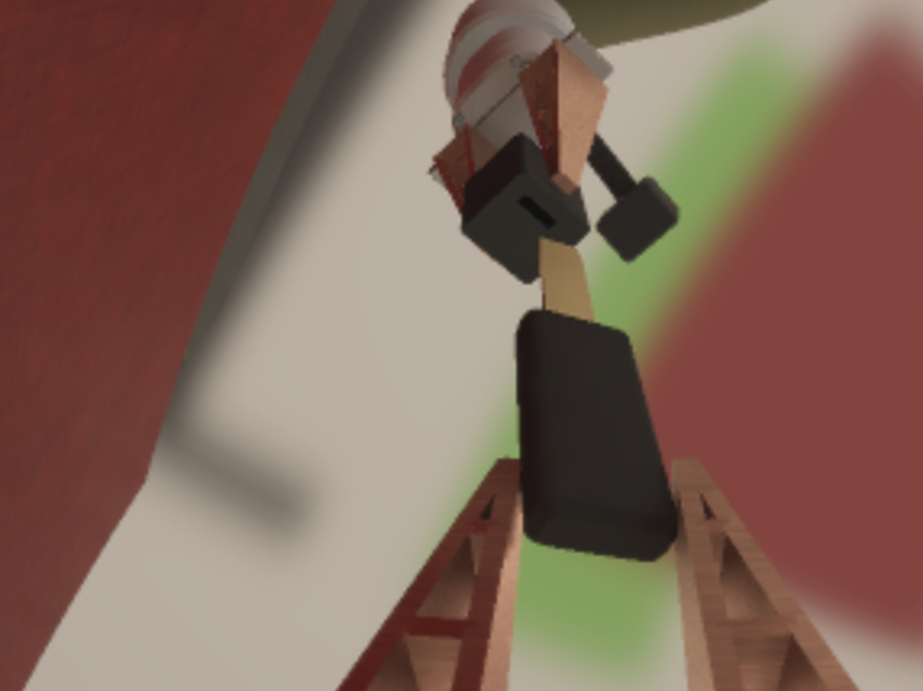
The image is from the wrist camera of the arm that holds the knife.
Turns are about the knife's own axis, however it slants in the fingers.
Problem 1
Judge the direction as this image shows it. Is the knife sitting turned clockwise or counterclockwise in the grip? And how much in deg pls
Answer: clockwise, 21°
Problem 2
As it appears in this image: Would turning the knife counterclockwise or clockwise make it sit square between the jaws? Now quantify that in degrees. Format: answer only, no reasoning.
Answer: counterclockwise, 21°
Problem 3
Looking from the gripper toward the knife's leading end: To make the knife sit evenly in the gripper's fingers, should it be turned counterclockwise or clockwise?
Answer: counterclockwise
